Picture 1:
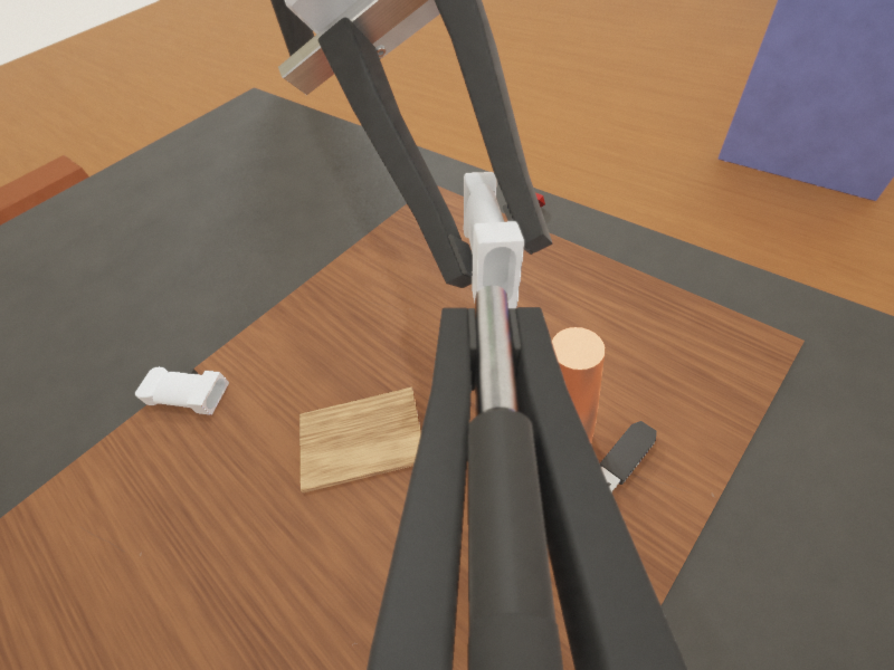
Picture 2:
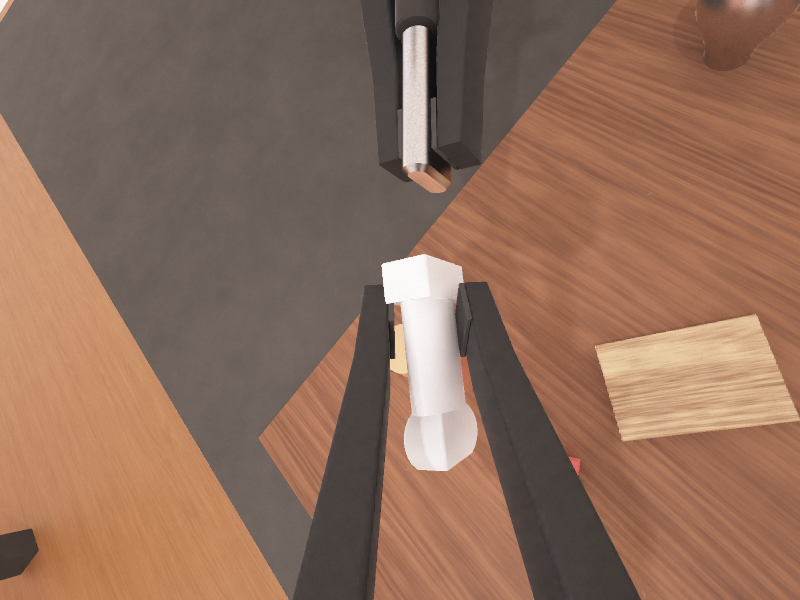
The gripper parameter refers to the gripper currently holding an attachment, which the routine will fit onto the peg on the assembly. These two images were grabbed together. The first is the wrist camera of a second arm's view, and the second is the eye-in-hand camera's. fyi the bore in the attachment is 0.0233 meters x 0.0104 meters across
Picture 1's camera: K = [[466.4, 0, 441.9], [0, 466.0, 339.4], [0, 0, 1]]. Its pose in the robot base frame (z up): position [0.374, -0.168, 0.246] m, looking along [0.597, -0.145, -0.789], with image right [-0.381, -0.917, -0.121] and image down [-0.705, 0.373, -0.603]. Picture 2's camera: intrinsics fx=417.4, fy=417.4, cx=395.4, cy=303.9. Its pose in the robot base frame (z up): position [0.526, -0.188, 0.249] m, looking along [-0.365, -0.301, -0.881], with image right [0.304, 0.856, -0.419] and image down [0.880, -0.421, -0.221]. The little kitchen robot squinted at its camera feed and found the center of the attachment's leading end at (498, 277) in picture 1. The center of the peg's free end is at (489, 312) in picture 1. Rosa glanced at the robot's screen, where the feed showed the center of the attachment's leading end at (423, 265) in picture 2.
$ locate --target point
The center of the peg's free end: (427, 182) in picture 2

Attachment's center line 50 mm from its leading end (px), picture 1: (479, 206)
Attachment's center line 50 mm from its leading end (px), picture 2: (442, 433)
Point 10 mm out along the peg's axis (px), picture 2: (427, 216)
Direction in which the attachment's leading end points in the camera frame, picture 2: [-0.10, -0.99, 0.11]
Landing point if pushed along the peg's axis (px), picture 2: (423, 191)
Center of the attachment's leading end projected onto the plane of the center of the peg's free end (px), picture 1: (503, 326)
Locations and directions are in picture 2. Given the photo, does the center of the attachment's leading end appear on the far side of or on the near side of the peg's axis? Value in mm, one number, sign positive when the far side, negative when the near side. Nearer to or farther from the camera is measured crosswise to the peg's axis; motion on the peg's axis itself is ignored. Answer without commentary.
6.8
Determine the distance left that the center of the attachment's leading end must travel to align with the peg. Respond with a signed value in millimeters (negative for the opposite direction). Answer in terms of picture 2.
-1.2
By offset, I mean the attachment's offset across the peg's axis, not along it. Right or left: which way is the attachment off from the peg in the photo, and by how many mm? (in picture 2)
Left, 1.2 mm
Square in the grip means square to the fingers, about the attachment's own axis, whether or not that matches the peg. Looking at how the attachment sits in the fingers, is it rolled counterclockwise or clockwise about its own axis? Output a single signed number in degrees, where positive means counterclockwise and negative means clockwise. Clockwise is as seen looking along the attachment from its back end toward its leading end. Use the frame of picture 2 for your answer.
31
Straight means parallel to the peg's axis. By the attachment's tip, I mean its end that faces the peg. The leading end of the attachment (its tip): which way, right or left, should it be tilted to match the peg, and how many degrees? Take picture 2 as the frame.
Right, 6°
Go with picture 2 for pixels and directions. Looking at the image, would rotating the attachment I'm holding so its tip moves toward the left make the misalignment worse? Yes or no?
Yes
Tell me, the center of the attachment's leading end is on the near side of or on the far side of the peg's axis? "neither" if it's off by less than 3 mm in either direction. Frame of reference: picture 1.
Far side
